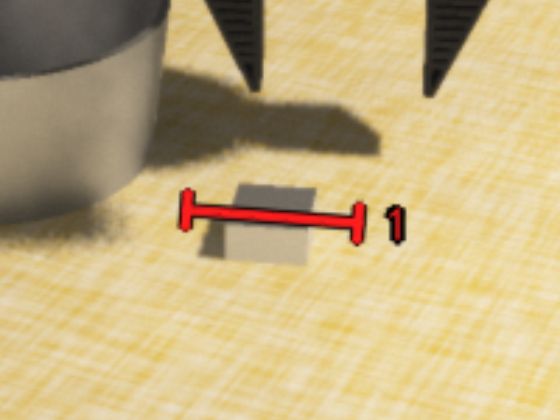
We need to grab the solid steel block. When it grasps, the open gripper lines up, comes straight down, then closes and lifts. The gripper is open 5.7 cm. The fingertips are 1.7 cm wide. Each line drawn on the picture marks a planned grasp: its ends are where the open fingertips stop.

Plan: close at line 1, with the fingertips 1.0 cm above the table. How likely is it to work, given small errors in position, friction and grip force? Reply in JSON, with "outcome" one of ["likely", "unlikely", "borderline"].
{"outcome": "likely"}
